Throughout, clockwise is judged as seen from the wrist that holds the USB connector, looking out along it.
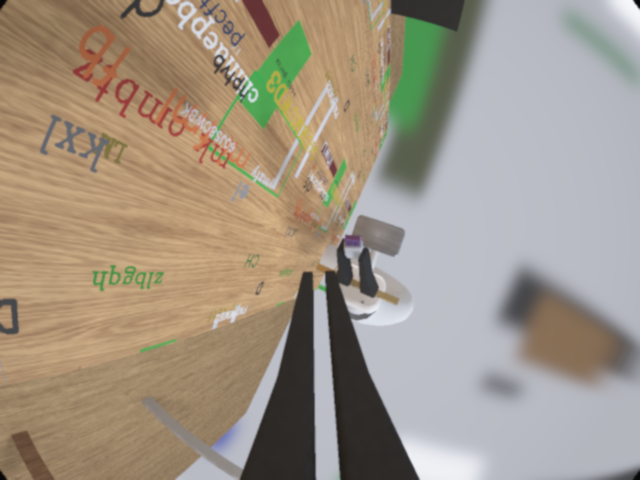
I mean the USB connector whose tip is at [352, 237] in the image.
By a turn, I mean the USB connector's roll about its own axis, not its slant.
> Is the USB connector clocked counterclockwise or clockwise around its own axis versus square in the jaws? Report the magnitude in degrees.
Clockwise, 20 degrees
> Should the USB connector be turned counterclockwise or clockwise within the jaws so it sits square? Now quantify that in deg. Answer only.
Counterclockwise, 20 degrees
